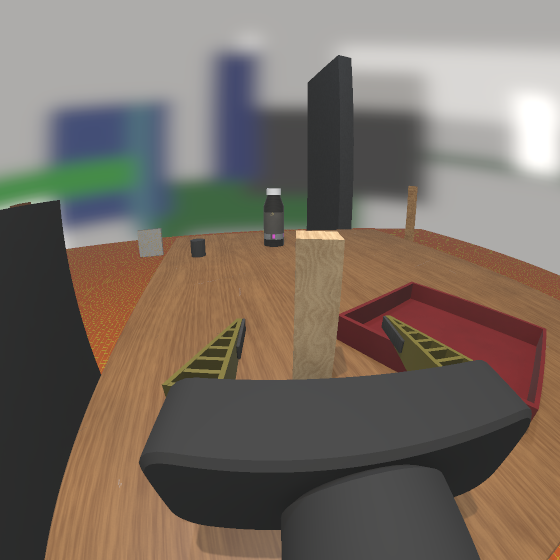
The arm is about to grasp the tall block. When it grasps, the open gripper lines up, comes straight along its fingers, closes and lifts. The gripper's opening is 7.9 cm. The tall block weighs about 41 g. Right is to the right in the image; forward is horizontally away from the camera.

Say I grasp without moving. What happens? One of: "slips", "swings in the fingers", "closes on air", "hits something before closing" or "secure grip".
closes on air
